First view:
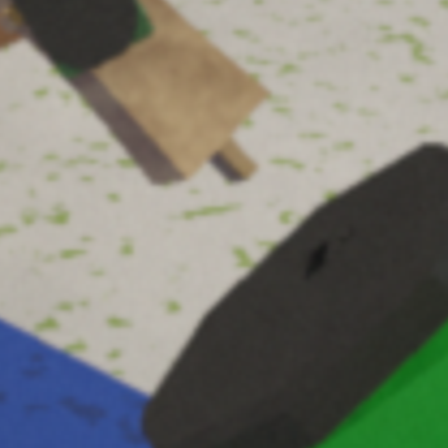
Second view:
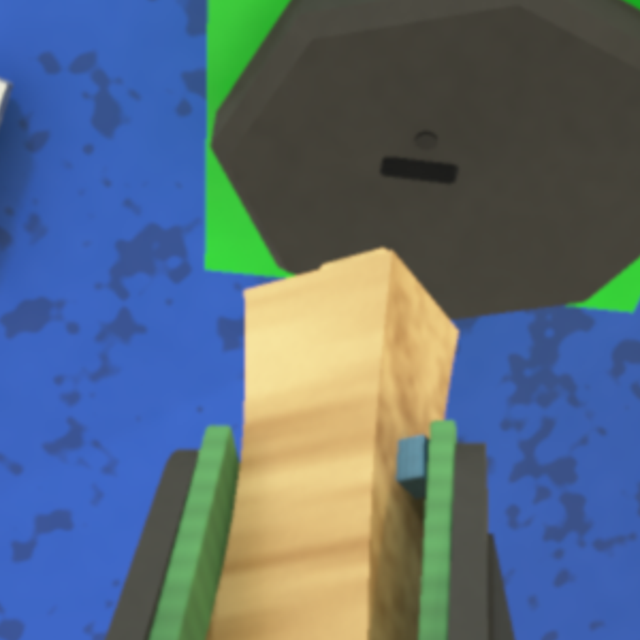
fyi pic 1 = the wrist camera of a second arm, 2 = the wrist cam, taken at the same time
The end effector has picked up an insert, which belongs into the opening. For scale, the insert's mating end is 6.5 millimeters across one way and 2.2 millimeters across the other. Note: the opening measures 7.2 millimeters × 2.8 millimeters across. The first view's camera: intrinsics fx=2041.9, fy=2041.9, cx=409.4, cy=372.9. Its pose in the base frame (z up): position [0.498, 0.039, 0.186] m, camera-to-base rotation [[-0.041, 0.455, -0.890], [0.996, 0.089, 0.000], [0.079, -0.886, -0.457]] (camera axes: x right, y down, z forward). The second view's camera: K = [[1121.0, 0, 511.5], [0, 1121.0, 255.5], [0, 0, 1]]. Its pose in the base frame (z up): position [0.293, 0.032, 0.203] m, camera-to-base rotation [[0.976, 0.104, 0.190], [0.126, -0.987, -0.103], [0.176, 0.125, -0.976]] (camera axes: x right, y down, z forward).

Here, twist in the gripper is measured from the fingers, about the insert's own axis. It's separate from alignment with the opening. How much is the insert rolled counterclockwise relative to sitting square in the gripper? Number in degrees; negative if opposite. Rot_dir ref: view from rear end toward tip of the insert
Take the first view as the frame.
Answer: 21.4
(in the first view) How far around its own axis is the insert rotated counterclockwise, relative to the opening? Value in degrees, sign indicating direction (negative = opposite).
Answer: 34.4
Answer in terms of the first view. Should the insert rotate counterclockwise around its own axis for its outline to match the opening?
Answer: No
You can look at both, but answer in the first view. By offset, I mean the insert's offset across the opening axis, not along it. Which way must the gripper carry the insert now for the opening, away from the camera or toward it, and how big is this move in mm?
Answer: Toward the camera, 5.2 mm.
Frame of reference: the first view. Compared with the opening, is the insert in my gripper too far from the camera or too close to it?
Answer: It's too far from the camera.
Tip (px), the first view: (244, 175)
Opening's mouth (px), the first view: (316, 259)
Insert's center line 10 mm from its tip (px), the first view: (177, 106)
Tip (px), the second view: (358, 263)
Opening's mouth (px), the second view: (419, 170)
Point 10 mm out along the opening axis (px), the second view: (417, 254)
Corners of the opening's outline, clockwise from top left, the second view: (382, 155), (460, 164), (454, 184), (379, 175)
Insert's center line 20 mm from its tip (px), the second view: (342, 473)
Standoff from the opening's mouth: 10.6 mm
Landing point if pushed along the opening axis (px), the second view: (363, 173)
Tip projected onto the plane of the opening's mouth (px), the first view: (311, 247)
